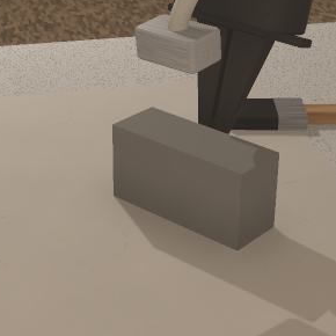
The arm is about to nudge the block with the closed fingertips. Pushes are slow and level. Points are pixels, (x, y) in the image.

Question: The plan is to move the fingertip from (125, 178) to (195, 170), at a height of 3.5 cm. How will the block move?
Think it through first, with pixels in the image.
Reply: In the image, it goes mostly right.
The center of mass is at (192, 175). Projected to the push's height, it's at (192, 168).
The push's line passes through the center of mass.
Pushing right, through the center of mass, slides it with almost no turn.
Answer: It slides along with almost no turn.
